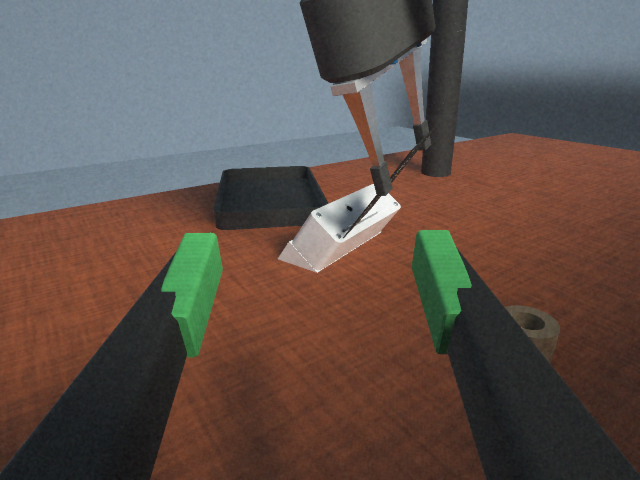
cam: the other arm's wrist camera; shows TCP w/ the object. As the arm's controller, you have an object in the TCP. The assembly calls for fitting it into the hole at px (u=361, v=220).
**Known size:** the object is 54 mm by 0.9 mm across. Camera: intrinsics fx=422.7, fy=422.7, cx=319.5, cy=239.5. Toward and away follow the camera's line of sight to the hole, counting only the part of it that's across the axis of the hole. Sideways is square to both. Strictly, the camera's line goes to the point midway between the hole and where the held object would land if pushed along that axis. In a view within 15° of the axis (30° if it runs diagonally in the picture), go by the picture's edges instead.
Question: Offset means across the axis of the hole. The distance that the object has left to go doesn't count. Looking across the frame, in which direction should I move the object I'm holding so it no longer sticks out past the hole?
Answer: To the right.

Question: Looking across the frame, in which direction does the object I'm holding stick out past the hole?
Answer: To the left.
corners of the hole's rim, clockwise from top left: [342, 230], [377, 211], [378, 212], [343, 231]

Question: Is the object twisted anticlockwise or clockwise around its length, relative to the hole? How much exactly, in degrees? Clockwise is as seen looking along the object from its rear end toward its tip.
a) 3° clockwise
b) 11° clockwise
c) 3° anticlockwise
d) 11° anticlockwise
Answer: d
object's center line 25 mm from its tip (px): [374, 200]
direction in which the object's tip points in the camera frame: [-0.45, 0.62, 0.64]
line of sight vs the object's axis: 55°
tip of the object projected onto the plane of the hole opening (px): [354, 226]

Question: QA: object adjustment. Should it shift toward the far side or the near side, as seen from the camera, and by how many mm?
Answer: Far side, 12.6 mm

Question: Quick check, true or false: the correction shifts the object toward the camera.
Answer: False
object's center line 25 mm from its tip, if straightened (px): [374, 200]
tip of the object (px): [357, 222]
